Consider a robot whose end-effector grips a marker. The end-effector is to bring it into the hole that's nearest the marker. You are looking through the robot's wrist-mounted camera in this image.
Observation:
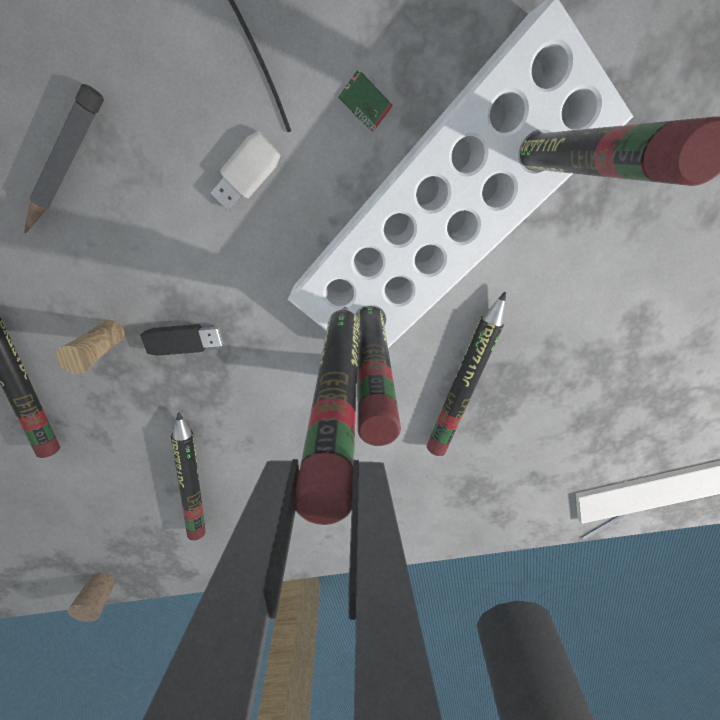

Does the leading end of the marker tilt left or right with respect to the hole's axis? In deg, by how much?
1° right
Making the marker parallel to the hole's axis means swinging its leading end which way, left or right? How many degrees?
1° left
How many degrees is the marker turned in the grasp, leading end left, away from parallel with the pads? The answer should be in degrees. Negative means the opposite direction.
0
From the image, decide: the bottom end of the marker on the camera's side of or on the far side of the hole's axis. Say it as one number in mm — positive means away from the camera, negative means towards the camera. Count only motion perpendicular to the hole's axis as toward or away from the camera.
4
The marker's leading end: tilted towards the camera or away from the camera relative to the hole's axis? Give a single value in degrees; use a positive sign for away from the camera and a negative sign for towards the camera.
-3
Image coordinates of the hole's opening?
(339, 293)
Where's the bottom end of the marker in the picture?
(345, 307)
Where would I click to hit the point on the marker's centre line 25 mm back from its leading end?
(342, 329)
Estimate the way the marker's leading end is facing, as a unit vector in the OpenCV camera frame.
[0.01, -0.51, 0.86]
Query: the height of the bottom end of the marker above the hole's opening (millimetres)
10
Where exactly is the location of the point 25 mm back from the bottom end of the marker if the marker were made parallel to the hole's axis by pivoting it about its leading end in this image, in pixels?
(344, 326)
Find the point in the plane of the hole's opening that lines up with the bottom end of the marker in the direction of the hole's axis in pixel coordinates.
(345, 301)
